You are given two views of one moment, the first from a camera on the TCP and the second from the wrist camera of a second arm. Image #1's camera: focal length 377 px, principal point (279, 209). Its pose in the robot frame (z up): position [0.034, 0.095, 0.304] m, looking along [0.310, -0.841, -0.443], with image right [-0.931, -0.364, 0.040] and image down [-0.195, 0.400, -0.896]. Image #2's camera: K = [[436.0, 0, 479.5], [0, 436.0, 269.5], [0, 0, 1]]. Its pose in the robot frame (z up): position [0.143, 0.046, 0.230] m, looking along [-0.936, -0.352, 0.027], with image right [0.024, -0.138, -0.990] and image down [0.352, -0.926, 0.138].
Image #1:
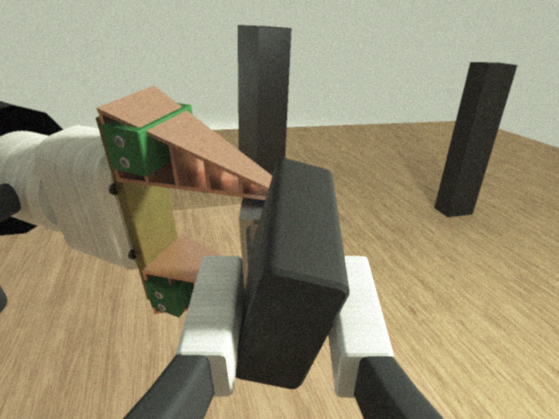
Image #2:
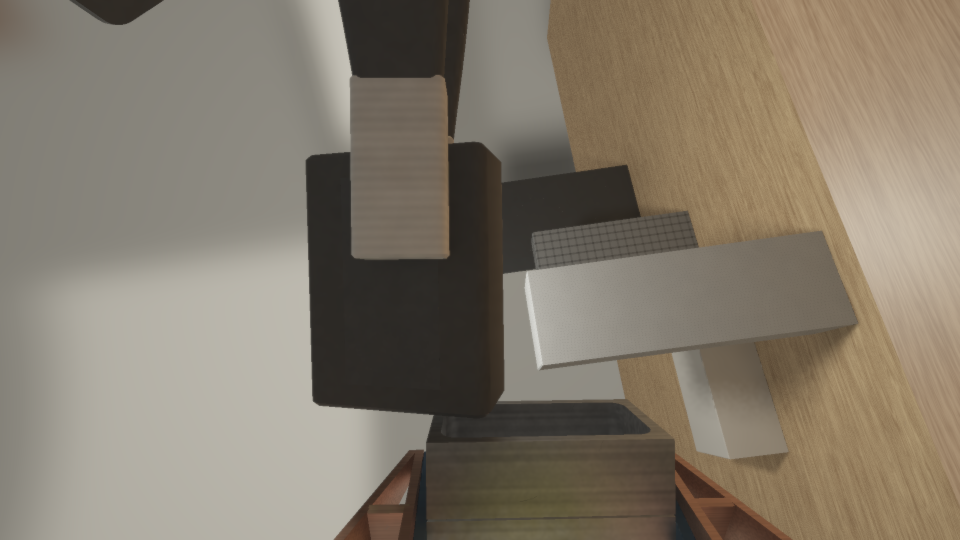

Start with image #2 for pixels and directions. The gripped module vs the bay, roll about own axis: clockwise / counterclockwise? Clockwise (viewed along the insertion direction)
clockwise
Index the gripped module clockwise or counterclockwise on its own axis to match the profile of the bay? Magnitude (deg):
15° counterclockwise
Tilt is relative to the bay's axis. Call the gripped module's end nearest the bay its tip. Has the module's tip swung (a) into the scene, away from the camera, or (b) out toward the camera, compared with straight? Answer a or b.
a
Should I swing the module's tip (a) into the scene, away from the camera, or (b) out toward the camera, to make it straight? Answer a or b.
b
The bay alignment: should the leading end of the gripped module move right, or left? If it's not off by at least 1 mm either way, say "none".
right
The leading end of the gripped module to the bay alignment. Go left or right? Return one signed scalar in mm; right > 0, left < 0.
25.7
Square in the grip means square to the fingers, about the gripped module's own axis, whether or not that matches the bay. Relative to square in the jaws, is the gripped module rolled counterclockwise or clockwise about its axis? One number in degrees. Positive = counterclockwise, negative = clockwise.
-15
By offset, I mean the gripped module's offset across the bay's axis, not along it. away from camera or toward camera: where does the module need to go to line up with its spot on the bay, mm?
toward camera, 5.9 mm
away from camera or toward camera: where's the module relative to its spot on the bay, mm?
away from camera, 5.9 mm
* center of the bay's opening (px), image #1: (273, 266)
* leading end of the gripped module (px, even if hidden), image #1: (290, 211)
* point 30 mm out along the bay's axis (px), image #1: (270, 334)
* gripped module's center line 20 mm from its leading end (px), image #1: (288, 251)
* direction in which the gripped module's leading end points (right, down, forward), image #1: [0.05, -0.55, 0.84]
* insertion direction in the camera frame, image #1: [0.01, -0.55, 0.83]
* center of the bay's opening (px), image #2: (540, 418)
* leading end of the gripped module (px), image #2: (411, 398)
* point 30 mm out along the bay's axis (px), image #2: (538, 262)
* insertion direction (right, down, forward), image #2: [0.01, 1.00, 0.00]
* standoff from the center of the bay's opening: 2.5 mm
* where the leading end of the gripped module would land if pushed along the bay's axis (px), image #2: (411, 410)
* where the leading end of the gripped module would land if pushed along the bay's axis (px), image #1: (289, 207)
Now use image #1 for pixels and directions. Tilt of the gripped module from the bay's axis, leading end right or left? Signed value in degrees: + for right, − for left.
2
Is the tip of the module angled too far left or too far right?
Too far right
